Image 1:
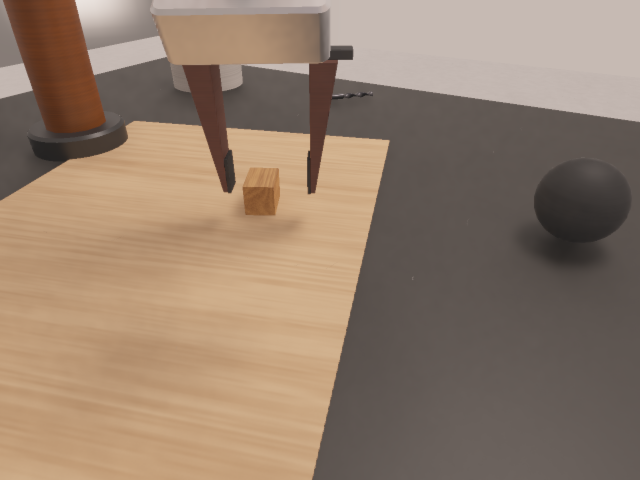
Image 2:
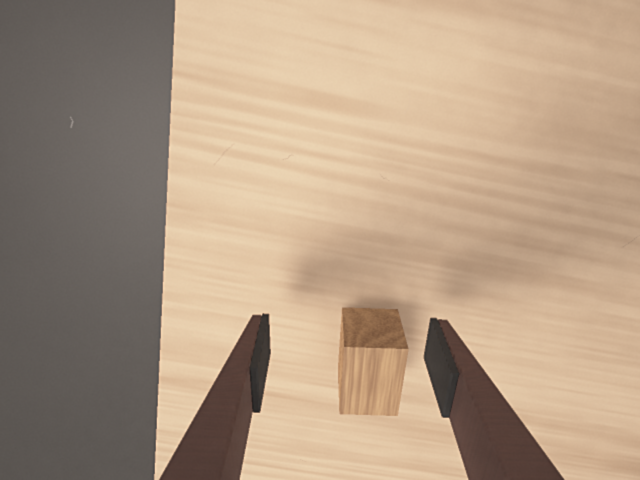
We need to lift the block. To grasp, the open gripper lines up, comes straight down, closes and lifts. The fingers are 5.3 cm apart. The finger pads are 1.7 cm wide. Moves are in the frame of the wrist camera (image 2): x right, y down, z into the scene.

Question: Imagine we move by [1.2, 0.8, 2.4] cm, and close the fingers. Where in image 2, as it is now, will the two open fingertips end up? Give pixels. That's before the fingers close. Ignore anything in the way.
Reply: [307, 339] and [440, 343]

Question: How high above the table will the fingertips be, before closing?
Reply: 0.9 cm

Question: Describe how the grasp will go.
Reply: It's held firmly, and lifts cleanly.
